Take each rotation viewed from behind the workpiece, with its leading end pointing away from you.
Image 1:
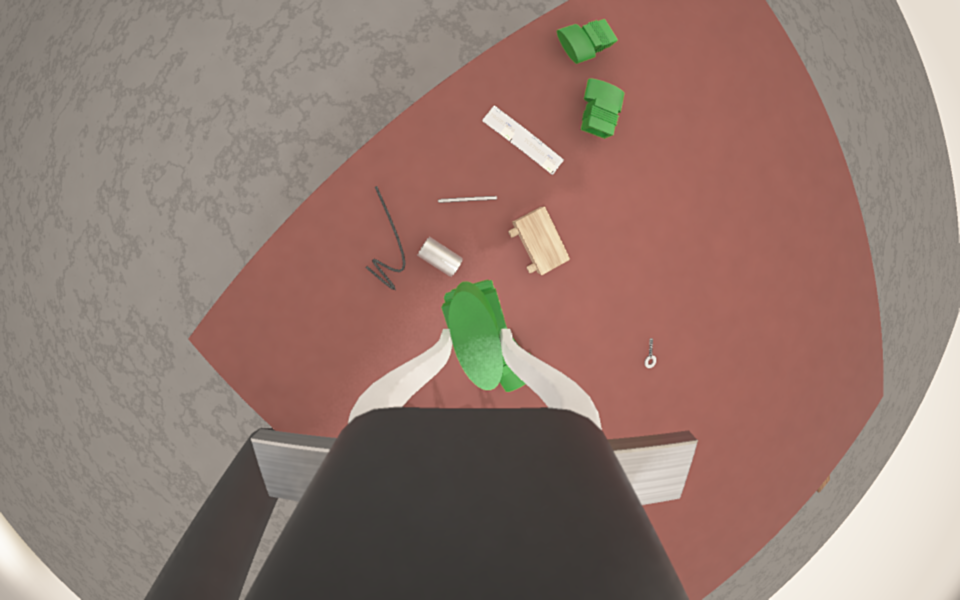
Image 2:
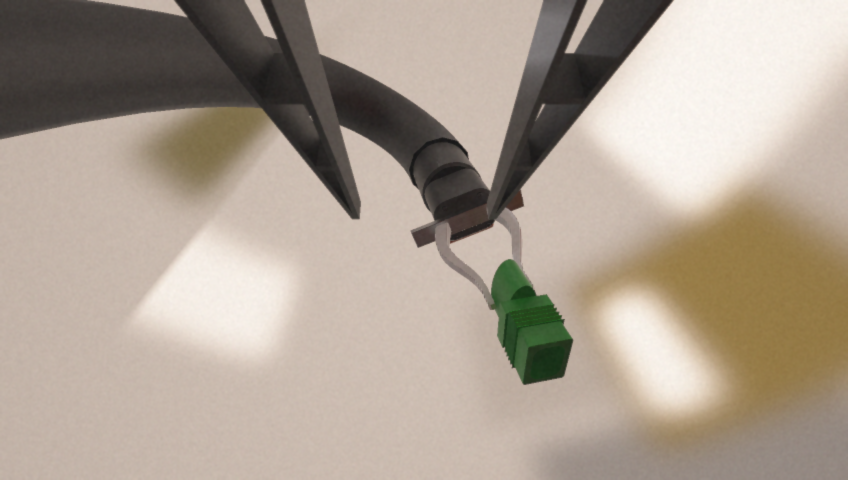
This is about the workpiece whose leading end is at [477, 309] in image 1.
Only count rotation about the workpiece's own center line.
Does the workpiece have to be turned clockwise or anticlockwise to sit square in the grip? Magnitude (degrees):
16° clockwise
